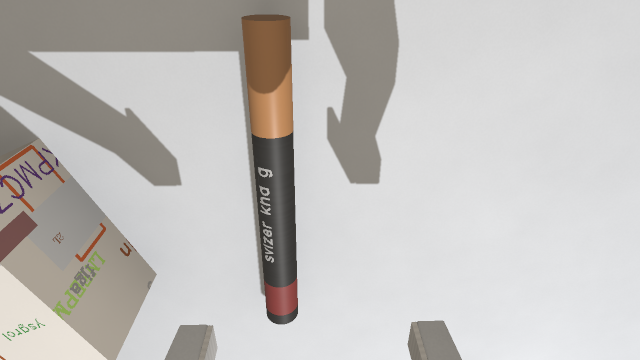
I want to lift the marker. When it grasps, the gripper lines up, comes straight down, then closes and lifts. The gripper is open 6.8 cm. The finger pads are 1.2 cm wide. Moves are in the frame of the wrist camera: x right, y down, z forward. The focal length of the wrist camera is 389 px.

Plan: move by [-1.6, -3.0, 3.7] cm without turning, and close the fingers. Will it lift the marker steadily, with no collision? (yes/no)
yes
